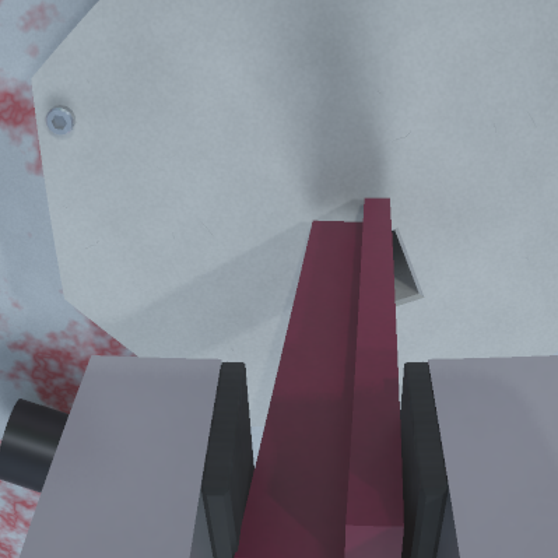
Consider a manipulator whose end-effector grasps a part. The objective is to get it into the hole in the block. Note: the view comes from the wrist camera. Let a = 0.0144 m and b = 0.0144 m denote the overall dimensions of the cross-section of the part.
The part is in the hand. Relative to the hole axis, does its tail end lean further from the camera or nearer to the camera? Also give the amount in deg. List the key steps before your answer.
Tip at x=350, y=233
50 mm back along its center line: x=337, y=369
If it were straight, that would be at x=361, y=420
The difference has a component of 47.6 px nearer to the camera
At about 5.51 px/mm, that's 47.6 / 5.51 = 8.6 mm
Its tail end leans asin(8.6 / 50) = 10° that way, so its tip points further from the camera
Final answer: nearer, 10°
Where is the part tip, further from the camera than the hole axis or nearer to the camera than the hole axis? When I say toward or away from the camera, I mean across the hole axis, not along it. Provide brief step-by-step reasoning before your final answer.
Tip at x=350, y=233, hole at x=369, y=276
Gap along the axis ≈ 3.8 mm
Pushed straight in, it lands at x=350, y=223
Its miss has a component of 54.8 px nearer to the camera
Scale that way ≈ 4.29 px/mm
Offset = 54.8 / 4.29 = 12.8 mm
Final answer: nearer
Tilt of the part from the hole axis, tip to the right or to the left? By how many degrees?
right, 3°
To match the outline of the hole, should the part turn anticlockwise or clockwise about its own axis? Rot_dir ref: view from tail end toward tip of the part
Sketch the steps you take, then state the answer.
Across its tip, its midline runs from x=312, y=232 to x=388, y=234
Matched to the hole, that would run from x=315, y=245 to x=386, y=221
So it's rolled about 21° clockwise
Final answer: anticlockwise
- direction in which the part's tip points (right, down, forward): [0.06, -0.32, 0.95]
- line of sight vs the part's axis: 21°
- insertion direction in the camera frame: [0.00, -0.47, 0.88]
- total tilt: 10°
